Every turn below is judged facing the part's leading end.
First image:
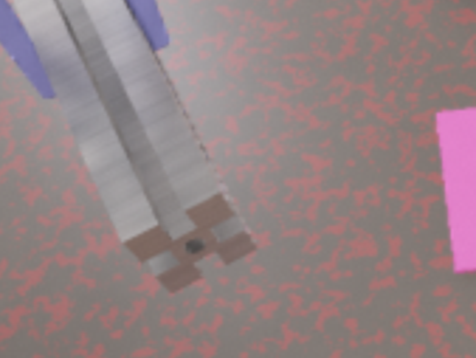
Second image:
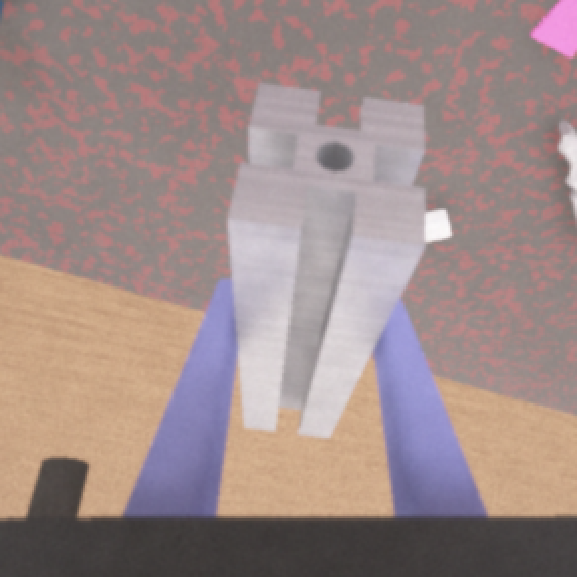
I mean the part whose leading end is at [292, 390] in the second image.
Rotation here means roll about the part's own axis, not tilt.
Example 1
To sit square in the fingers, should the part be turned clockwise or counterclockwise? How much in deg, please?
clockwise, 6°
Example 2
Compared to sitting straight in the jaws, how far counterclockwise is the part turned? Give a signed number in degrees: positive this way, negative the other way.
6
